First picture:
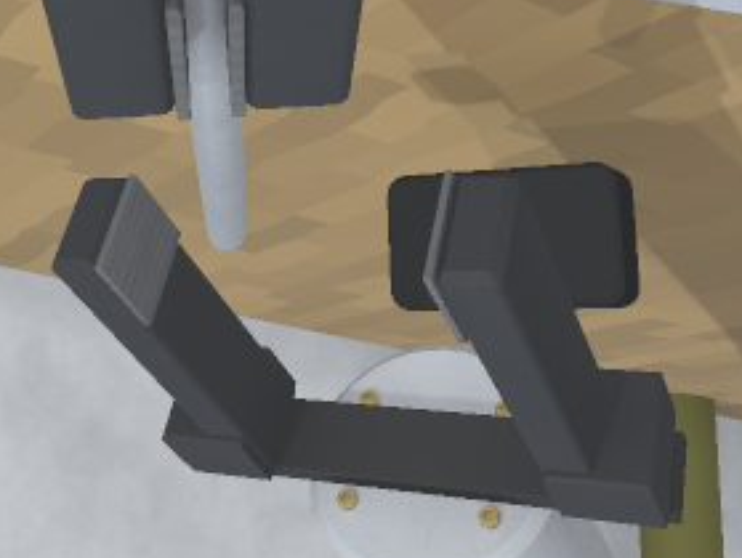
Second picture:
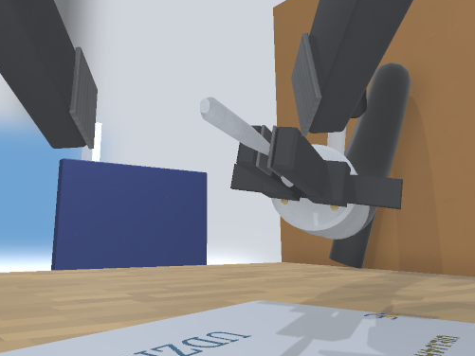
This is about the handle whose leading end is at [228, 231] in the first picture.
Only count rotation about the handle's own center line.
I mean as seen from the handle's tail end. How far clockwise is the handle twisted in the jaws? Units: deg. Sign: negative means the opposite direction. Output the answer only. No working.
+8
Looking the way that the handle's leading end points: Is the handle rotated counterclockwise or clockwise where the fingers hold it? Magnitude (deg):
8° clockwise
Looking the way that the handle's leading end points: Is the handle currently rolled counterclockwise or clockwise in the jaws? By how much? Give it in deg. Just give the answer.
8° clockwise
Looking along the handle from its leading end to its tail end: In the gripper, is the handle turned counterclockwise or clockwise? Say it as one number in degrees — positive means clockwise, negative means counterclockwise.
-8
